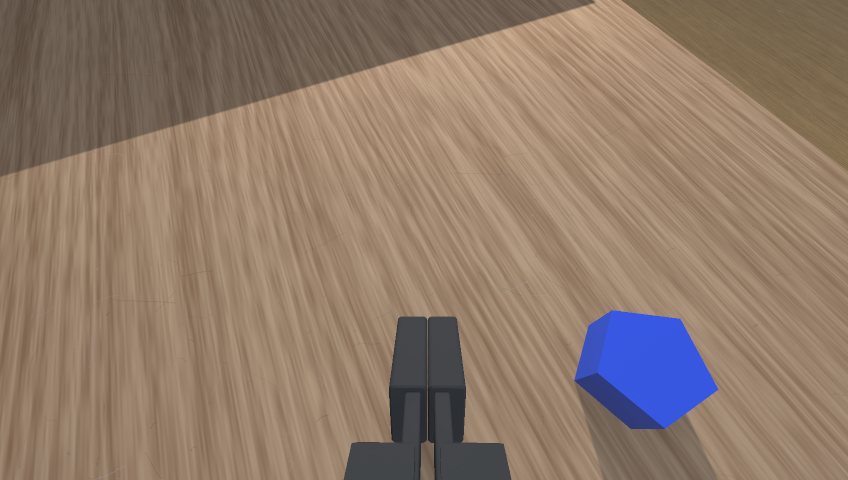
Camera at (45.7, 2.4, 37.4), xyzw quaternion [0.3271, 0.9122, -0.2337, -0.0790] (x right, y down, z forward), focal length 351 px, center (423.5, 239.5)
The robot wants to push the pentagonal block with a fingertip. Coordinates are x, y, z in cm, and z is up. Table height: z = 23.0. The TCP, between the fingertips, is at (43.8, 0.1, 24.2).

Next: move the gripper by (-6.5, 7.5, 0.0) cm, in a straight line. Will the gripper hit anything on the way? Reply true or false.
true

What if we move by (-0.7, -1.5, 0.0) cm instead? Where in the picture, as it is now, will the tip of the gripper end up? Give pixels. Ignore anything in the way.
(416, 299)

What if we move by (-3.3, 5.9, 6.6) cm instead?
(796, 401)
